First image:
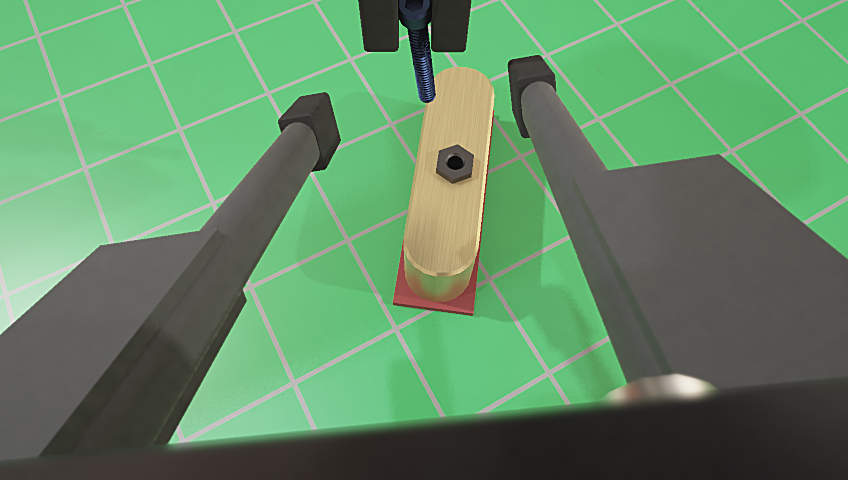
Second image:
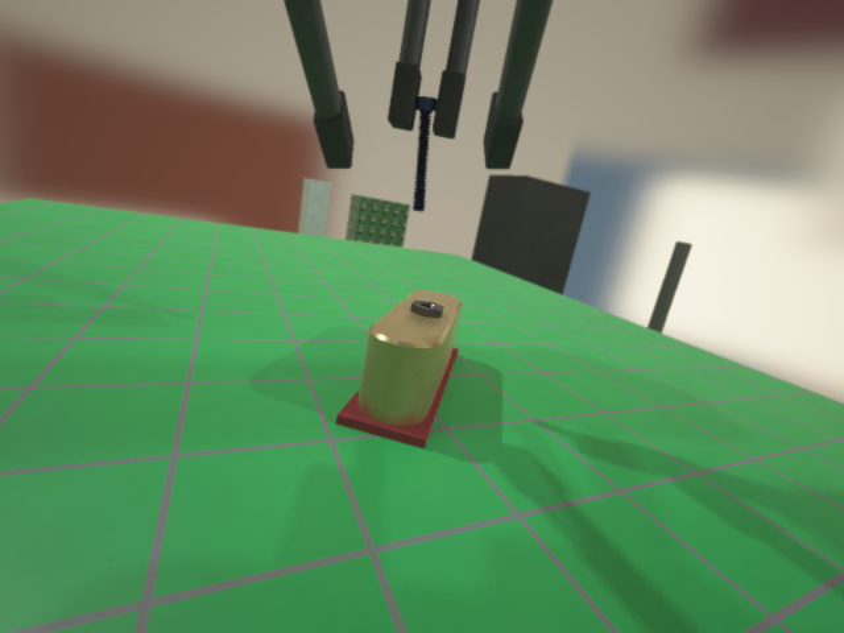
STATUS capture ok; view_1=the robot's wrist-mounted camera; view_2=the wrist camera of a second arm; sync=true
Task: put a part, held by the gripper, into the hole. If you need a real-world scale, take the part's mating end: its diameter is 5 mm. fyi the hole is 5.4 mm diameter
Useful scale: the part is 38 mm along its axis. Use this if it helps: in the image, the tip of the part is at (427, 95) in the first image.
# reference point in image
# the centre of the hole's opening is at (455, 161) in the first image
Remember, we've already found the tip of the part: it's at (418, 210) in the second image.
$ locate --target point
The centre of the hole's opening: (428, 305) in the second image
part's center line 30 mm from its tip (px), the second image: (424, 123)
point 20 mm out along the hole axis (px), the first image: (459, 127)
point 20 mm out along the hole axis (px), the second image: (437, 256)
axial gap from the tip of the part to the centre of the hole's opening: 35.7 mm
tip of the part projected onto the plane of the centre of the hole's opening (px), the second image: (402, 300)
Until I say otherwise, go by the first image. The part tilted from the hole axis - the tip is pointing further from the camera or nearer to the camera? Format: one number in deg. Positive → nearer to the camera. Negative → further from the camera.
-8
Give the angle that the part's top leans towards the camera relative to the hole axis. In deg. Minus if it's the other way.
8
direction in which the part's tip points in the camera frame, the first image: [0.08, 0.28, 0.96]
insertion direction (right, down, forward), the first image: [-0.01, 0.40, 0.92]
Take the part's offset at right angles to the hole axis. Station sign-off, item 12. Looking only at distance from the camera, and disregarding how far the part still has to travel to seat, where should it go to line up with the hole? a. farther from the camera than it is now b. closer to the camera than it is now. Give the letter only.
a
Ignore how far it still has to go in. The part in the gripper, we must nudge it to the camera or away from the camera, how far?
Away from the camera, 1.3 mm.
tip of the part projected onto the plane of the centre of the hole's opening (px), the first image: (425, 162)
